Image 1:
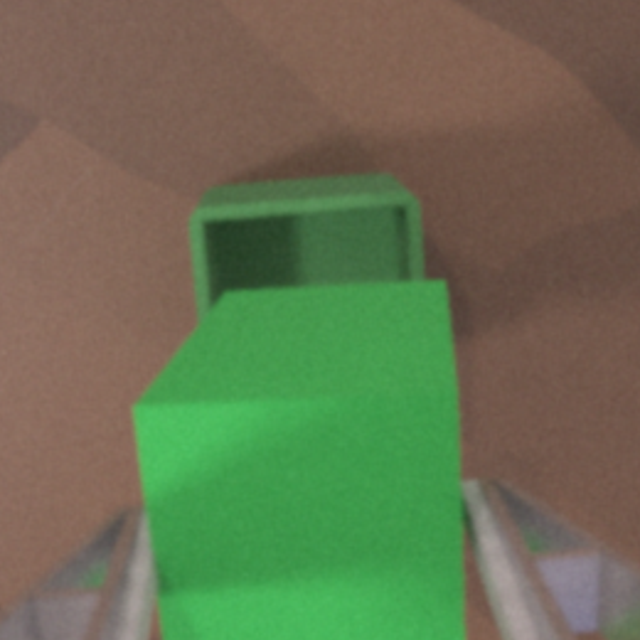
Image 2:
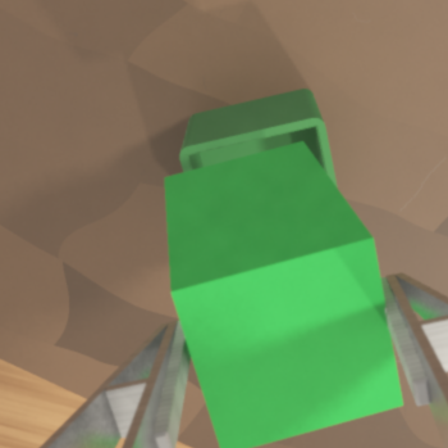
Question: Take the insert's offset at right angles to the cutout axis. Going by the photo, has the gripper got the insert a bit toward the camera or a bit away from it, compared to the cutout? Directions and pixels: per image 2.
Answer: A bit toward the camera, 5.9 mm.
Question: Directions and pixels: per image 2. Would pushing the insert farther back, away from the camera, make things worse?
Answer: No
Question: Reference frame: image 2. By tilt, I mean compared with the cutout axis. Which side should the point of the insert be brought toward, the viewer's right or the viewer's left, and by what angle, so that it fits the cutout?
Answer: The viewer's right, 7°
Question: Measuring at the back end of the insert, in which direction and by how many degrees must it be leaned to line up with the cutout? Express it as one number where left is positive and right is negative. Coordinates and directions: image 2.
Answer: +7°
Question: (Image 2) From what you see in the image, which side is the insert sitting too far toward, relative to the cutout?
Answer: The left
